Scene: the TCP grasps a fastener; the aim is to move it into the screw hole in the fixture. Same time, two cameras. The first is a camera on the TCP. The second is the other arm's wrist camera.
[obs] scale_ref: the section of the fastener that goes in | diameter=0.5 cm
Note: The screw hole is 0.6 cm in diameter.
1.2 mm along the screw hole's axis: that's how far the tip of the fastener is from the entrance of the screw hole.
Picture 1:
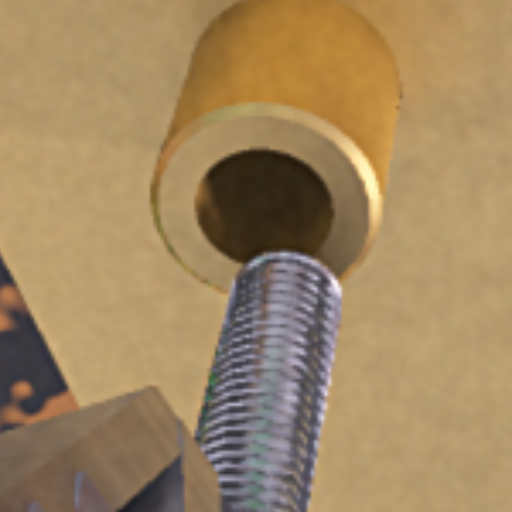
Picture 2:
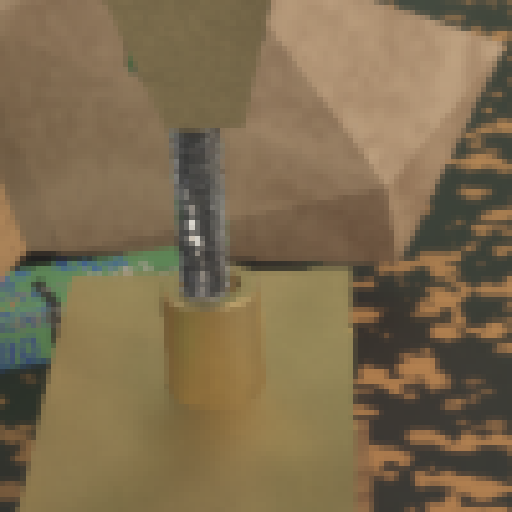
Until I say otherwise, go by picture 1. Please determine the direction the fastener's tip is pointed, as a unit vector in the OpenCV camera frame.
[0.05, -0.46, 0.89]
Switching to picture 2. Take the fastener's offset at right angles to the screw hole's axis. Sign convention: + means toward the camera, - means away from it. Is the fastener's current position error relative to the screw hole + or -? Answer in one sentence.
The error is +.
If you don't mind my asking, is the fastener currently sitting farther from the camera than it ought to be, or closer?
closer
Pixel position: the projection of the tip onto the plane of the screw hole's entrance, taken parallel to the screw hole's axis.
(206, 301)
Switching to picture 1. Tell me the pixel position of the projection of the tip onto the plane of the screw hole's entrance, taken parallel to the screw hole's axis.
(290, 282)
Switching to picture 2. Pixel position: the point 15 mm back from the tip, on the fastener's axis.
(196, 149)
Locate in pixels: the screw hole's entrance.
(210, 284)
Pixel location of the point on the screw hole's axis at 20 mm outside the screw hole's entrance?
(198, 96)
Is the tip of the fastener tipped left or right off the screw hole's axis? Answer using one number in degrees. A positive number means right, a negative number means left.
0
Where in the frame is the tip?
(205, 291)
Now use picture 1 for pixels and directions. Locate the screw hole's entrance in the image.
(264, 209)
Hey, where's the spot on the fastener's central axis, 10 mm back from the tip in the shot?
(257, 435)
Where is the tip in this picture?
(287, 297)
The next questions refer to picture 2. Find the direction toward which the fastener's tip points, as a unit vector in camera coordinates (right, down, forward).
[0.02, 0.87, 0.49]
